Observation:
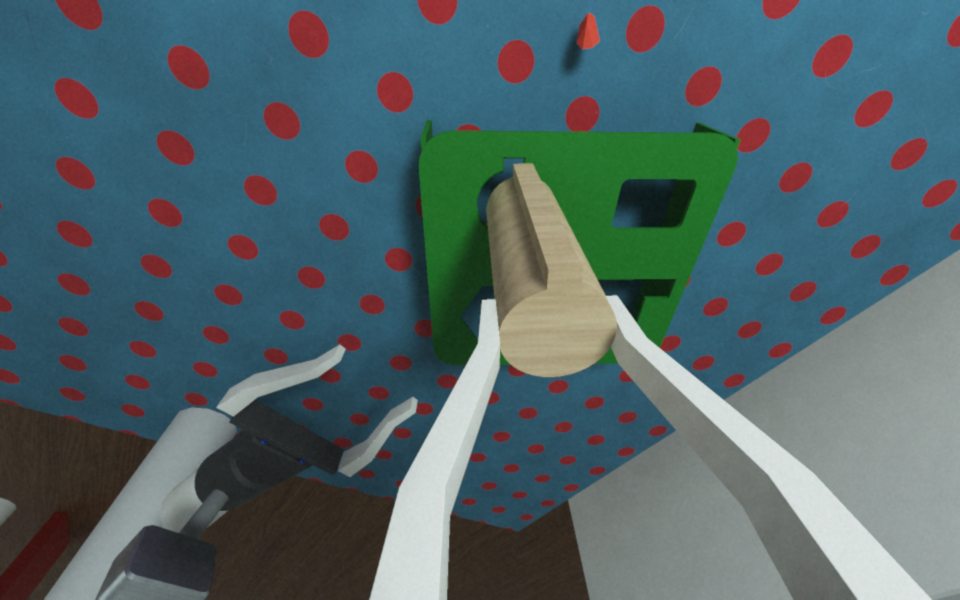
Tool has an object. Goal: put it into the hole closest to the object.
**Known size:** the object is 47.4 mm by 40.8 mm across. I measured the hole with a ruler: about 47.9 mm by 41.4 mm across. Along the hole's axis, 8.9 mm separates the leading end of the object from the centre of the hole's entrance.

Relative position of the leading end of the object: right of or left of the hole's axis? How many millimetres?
right, 4.8 mm

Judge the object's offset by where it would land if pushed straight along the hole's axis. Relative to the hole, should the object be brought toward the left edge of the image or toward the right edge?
It should be brought toward the left edge.

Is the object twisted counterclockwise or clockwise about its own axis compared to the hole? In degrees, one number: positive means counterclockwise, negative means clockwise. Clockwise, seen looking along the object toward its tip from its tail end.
2

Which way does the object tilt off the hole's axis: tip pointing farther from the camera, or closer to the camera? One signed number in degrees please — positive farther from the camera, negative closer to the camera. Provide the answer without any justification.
1

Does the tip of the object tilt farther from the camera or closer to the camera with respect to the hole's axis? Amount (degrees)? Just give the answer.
farther, 1°
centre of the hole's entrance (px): (511, 205)
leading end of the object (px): (520, 210)
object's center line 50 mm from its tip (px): (532, 250)
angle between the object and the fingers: 0°
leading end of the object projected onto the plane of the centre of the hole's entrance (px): (519, 204)
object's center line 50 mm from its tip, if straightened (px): (533, 252)
